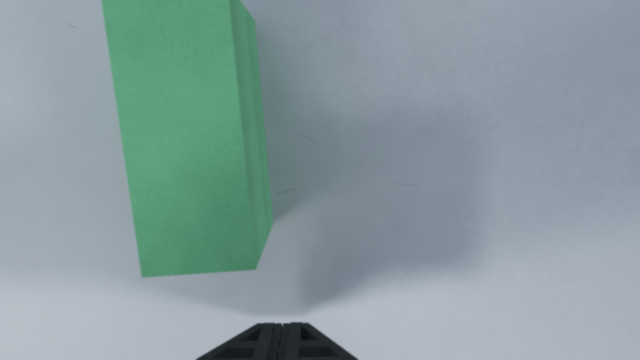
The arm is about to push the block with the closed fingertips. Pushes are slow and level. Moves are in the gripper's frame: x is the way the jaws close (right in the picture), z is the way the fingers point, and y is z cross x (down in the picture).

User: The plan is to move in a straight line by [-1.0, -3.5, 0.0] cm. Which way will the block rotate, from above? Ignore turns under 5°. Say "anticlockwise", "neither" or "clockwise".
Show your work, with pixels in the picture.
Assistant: The push goes from [283, 337] to [238, 211].
In the picture, it goes mostly up.
The center of mass is at [205, 132]. Projected to the push's height, it's at [210, 131].
The push's line passes through the center of mass.
Pushing up, through the center of mass, slides it with almost no turn.
Answer: neither
